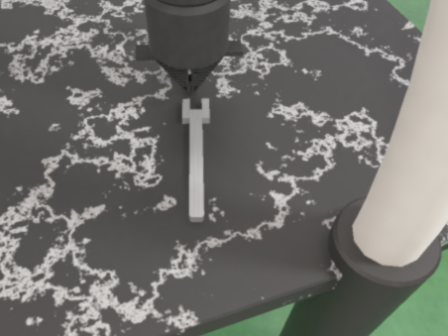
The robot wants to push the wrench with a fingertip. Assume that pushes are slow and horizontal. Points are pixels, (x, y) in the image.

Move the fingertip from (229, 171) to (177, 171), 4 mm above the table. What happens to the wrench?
It slides, and turns clockwise by about 25° (seen from above).
